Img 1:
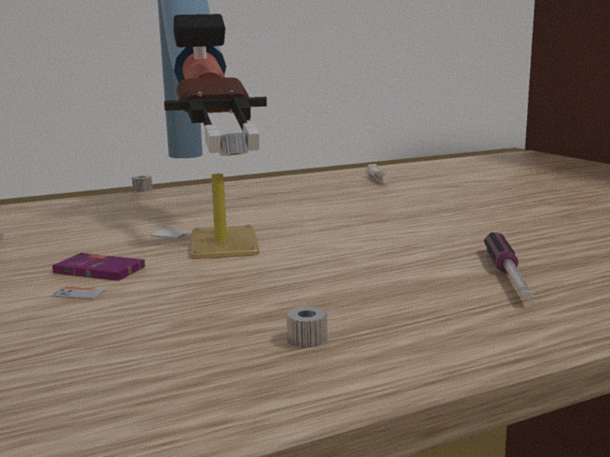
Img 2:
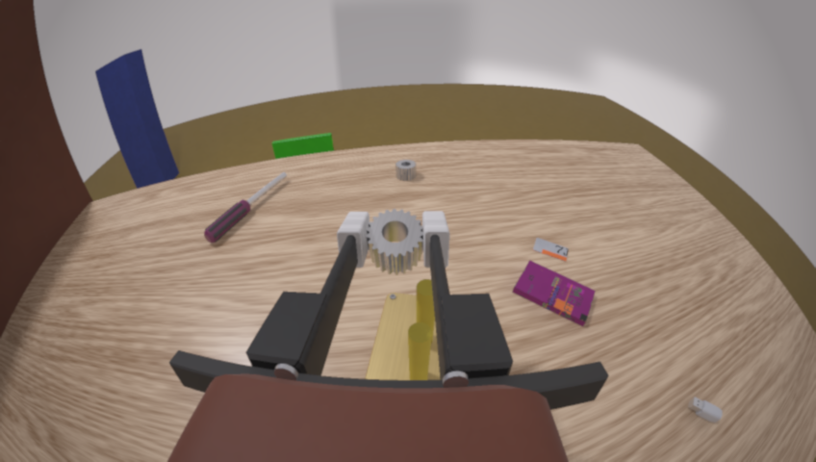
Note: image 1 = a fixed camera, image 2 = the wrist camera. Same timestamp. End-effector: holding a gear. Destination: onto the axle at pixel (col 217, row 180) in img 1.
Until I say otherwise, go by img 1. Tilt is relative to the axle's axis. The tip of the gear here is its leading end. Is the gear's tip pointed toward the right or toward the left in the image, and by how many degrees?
Toward the right, 4°
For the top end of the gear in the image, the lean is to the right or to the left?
left
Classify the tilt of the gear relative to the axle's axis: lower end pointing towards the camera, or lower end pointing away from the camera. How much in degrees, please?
15° towards
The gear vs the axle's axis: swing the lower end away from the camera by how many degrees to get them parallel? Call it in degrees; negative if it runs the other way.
15
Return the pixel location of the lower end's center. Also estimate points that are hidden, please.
[234, 154]
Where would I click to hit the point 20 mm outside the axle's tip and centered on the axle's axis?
[216, 159]
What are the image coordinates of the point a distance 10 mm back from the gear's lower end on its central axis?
[233, 143]
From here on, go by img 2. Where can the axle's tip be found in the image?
[426, 287]
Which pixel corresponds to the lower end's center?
[395, 251]
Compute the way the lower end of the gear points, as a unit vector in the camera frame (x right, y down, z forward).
[-0.01, 0.57, 0.82]
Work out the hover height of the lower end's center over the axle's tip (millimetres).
25
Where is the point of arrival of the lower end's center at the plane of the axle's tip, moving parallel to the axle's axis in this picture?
[397, 282]
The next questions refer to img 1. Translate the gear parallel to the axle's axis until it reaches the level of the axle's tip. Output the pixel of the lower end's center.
[235, 179]
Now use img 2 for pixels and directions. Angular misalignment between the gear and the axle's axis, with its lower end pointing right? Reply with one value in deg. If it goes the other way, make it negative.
-2
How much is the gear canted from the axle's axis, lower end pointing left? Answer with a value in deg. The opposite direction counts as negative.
2
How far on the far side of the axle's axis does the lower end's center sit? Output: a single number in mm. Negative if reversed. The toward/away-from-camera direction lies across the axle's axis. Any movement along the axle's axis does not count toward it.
4
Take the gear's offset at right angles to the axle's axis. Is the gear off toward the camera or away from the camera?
away from the camera
